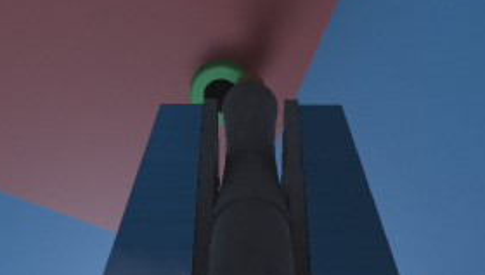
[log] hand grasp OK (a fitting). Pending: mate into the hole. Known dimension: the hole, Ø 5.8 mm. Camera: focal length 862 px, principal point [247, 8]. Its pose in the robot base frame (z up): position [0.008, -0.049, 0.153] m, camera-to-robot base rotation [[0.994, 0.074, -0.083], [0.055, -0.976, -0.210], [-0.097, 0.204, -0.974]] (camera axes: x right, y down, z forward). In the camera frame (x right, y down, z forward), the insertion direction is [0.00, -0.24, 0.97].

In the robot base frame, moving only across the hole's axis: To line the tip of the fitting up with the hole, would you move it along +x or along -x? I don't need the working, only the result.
-x
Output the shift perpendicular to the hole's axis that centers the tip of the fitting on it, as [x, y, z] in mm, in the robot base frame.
[-4.5, -1.6, 0.4]
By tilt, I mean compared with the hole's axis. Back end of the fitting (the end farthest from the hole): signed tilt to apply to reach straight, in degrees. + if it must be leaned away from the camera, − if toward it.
5.3°
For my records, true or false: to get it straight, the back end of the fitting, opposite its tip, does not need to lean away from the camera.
False
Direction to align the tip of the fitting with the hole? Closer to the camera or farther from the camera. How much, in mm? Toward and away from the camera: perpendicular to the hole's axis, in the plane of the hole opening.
Farther, 1.5 mm
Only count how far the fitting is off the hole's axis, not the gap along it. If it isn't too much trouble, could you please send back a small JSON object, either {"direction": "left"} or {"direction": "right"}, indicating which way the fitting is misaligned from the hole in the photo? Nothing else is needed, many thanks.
{"direction": "right"}
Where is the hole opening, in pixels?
[221, 95]
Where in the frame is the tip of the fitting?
[250, 88]
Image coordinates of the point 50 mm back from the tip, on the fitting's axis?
[250, 209]
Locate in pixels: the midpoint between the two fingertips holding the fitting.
[250, 141]
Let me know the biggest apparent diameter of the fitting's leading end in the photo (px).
32 px
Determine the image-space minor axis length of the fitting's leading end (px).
31 px
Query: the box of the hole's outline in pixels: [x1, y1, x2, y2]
[203, 78, 239, 112]
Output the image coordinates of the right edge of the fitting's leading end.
[265, 89]
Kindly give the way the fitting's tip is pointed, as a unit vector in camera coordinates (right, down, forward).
[0.00, -0.15, 0.99]
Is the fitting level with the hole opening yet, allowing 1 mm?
Yes
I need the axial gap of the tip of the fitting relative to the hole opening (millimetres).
0.4 mm
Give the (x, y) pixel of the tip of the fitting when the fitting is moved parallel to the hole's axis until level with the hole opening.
[250, 88]
